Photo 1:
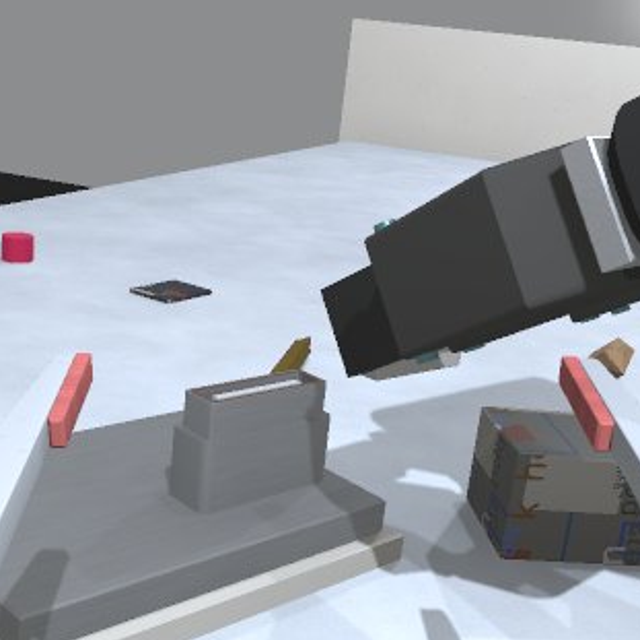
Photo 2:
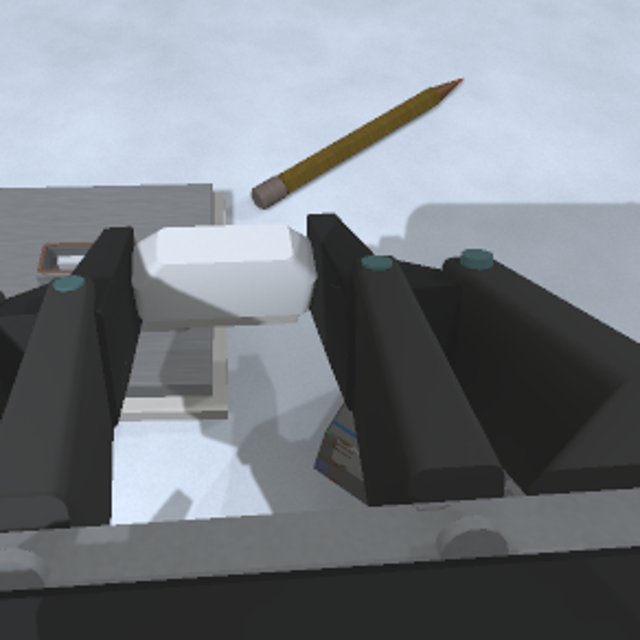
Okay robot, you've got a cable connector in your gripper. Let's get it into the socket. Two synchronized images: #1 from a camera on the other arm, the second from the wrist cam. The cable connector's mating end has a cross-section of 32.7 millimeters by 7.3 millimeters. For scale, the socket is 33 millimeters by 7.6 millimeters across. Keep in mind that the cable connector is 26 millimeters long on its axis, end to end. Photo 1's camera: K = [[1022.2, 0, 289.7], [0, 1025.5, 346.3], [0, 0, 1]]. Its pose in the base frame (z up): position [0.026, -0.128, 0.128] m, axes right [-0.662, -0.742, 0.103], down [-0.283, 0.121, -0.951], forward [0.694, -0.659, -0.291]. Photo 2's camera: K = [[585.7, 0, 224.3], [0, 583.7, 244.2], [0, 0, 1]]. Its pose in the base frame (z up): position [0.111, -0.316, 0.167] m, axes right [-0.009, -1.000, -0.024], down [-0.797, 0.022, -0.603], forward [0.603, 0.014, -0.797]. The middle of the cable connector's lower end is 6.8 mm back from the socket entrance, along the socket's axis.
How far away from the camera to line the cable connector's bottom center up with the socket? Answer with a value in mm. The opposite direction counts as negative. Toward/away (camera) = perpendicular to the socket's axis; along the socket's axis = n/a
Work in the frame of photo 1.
-6.5

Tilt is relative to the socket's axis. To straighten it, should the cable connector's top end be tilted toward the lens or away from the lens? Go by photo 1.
Toward the lens, 2 degrees.

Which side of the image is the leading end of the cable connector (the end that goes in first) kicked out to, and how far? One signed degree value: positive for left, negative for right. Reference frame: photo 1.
2°

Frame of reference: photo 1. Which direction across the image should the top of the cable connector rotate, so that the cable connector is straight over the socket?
Left

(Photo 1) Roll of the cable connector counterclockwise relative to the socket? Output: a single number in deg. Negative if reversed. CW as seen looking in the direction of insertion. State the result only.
+3

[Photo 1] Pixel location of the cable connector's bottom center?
[408, 368]

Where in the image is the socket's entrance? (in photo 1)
[258, 385]

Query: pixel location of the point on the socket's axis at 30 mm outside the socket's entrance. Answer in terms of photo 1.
[270, 264]

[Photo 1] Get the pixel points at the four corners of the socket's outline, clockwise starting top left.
[194, 391], [298, 371], [318, 380], [214, 401]

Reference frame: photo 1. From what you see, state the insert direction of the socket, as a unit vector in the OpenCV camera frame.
[-0.10, 0.95, 0.29]

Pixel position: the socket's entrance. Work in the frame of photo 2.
[108, 256]

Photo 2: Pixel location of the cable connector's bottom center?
[222, 312]

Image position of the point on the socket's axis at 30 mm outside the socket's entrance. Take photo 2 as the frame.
[82, 175]

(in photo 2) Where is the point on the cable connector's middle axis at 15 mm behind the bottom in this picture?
[223, 275]

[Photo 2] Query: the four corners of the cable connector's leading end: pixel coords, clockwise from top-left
[149, 301], [293, 296], [297, 323], [149, 330]

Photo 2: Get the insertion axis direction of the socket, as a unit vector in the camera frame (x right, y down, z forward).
[0.02, 0.60, 0.80]

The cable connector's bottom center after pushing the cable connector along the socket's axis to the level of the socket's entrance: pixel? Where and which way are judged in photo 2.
[223, 327]

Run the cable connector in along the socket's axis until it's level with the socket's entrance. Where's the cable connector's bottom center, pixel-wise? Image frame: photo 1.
[404, 394]
